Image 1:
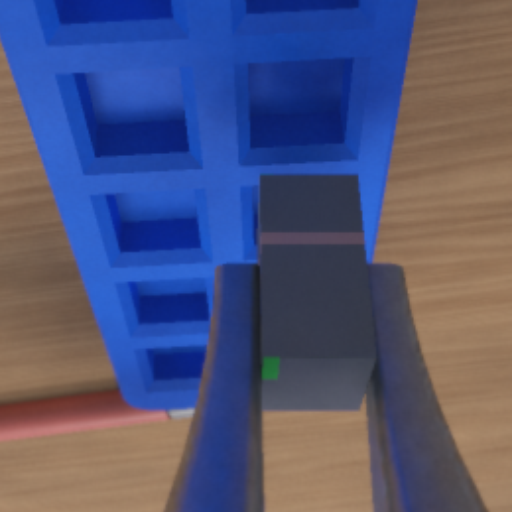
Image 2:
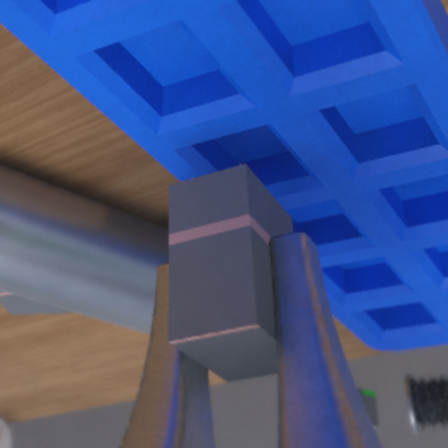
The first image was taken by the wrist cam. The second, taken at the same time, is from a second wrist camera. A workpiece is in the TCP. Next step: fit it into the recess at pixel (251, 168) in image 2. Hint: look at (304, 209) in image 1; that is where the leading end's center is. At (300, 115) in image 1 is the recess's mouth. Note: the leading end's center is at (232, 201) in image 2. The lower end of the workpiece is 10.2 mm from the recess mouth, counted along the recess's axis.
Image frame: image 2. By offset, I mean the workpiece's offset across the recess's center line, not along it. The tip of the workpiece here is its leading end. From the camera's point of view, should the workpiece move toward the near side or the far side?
Toward the far side.
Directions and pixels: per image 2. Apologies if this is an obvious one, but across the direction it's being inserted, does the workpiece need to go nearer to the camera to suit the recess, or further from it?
further
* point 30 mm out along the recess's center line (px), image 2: (257, 341)
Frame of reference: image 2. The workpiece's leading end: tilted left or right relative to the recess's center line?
left
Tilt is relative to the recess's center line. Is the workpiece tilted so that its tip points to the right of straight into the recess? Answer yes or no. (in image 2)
no
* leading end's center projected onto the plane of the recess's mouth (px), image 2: (231, 146)
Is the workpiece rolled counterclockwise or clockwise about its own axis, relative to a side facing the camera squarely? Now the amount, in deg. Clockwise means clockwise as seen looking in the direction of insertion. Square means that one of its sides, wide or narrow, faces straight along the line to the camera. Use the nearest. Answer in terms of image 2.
23.2 degrees counterclockwise
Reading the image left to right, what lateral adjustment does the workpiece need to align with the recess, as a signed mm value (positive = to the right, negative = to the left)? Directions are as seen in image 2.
+3.4 mm
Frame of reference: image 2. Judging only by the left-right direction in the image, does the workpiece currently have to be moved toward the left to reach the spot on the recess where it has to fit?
No
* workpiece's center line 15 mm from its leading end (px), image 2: (237, 290)
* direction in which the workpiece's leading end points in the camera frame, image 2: [0.00, -0.77, 0.64]
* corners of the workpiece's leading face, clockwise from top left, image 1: (259, 173), (358, 173), (344, 241), (256, 241)
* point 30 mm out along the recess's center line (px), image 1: (324, 316)
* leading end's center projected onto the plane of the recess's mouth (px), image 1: (297, 150)
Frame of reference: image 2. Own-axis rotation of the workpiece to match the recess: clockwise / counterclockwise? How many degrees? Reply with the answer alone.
1.8 degrees counterclockwise
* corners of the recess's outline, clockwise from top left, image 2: (188, 152), (264, 131), (310, 184), (239, 200)
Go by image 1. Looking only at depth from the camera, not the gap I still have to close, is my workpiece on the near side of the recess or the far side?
It's on the far side.
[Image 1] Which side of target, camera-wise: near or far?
Far.
